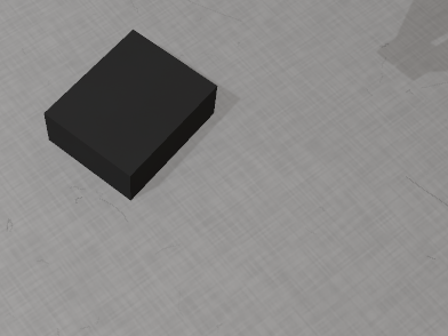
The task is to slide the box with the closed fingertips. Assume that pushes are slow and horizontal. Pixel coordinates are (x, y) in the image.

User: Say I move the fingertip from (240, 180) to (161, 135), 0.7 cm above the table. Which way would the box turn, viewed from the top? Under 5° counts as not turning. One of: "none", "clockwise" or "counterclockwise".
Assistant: none
